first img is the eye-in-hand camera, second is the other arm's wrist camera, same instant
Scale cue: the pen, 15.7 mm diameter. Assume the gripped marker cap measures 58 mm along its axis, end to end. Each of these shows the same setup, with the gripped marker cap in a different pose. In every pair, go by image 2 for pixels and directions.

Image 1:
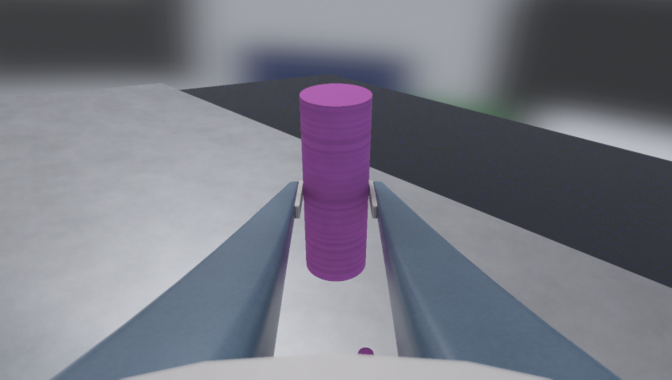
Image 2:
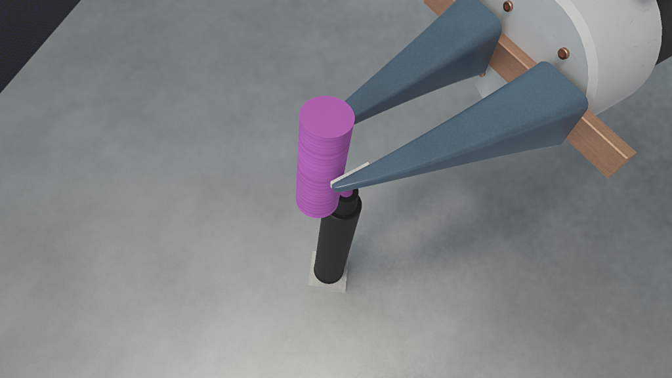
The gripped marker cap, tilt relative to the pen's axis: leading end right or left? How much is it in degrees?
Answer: 0°
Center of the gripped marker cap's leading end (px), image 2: [317, 199]
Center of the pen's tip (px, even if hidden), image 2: [347, 182]
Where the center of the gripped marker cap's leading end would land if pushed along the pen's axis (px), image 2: [315, 215]

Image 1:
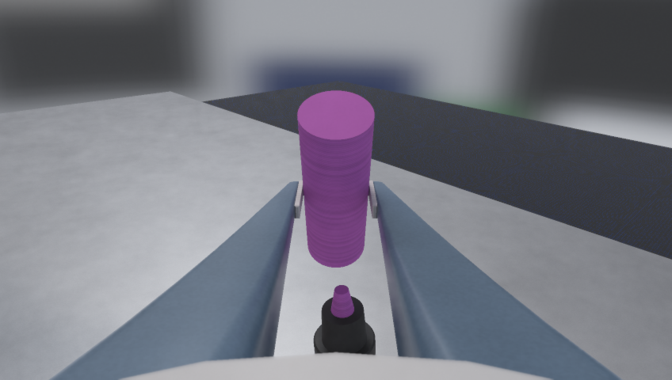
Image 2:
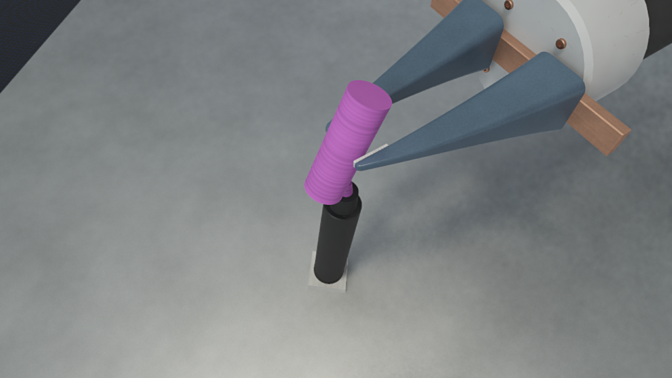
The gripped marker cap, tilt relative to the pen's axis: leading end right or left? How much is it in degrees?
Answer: 13° left
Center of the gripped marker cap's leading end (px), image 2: [323, 189]
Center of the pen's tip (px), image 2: [347, 182]
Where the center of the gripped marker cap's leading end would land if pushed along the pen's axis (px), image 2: [322, 197]
